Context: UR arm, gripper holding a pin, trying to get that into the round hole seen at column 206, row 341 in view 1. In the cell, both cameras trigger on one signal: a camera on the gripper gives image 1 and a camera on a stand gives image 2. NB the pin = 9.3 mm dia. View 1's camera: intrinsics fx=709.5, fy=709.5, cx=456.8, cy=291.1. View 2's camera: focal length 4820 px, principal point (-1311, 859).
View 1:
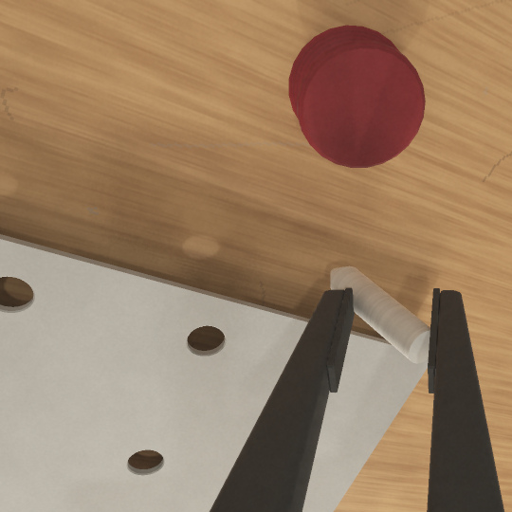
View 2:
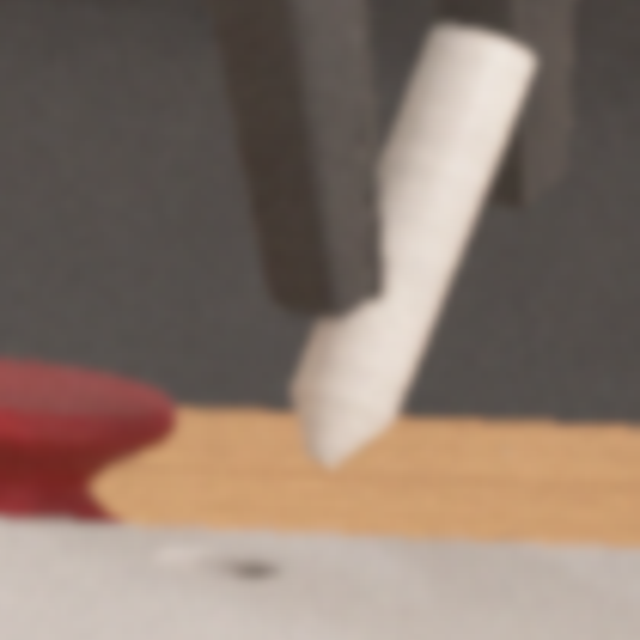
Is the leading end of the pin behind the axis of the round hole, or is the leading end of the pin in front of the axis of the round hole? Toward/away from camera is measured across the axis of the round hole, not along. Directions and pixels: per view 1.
In front
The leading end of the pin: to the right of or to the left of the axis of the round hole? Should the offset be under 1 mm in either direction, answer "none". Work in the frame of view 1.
Right
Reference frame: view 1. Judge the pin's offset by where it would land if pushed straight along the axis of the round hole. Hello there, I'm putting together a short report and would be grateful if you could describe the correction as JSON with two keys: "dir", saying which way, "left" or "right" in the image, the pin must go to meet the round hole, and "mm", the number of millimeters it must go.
{"dir": "left", "mm": 37.8}
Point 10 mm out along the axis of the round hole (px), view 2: (234, 449)
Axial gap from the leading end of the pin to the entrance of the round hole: 2.8 mm
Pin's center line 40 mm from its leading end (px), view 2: (480, 54)
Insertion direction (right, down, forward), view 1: [-0.33, -0.55, 0.76]
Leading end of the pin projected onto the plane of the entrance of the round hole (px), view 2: (314, 491)
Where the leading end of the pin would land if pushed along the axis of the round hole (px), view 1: (332, 267)
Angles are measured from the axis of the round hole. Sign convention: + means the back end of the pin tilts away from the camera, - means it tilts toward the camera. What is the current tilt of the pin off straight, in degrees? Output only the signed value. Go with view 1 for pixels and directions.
+1.5
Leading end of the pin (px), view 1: (334, 272)
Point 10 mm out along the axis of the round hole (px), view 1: (208, 363)
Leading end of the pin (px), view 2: (319, 462)
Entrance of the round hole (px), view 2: (217, 563)
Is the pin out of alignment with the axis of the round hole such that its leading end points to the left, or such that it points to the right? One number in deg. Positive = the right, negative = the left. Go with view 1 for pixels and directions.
-20.5
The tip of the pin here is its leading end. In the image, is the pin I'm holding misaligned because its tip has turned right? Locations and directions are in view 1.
No
